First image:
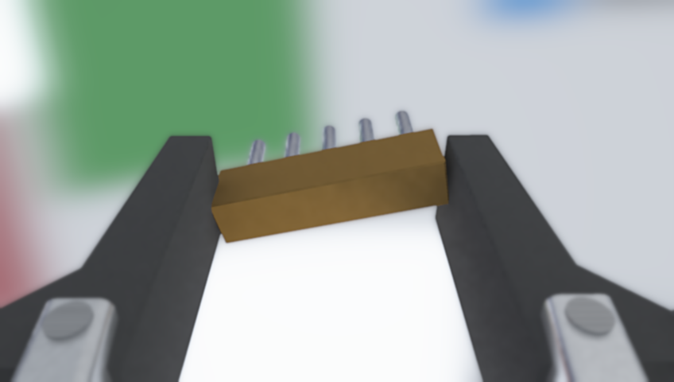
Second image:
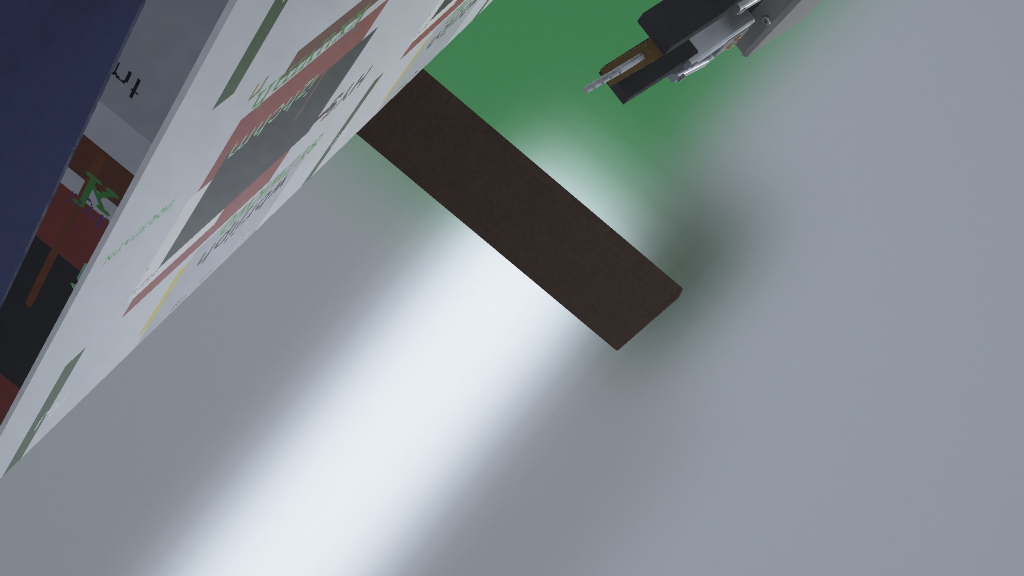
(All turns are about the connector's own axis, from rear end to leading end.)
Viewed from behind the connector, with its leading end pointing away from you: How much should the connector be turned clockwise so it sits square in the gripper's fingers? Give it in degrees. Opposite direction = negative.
13
